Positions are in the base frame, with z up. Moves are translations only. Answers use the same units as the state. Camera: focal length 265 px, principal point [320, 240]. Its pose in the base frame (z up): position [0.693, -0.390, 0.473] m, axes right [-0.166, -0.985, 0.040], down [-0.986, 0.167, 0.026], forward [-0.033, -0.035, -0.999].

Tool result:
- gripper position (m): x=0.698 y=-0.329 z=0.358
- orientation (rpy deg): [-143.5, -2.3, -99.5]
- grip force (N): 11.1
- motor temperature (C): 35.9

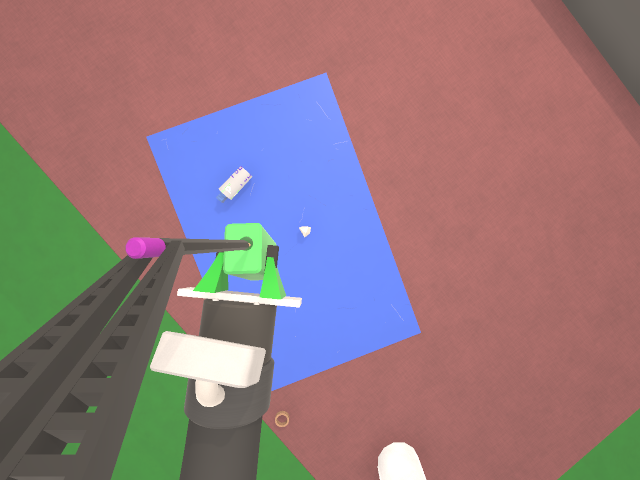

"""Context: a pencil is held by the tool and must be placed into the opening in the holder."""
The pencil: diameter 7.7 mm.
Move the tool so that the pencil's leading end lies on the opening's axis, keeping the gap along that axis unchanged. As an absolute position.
x=0.700 y=-0.325 z=0.358
